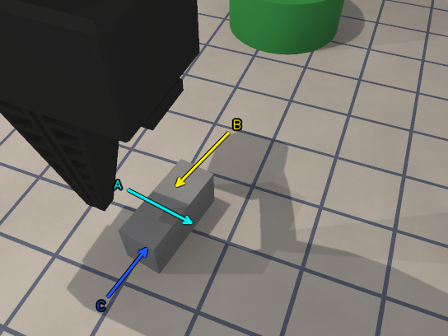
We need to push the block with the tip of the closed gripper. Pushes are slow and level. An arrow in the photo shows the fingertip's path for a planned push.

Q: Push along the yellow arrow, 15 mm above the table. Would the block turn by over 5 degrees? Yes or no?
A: Yes
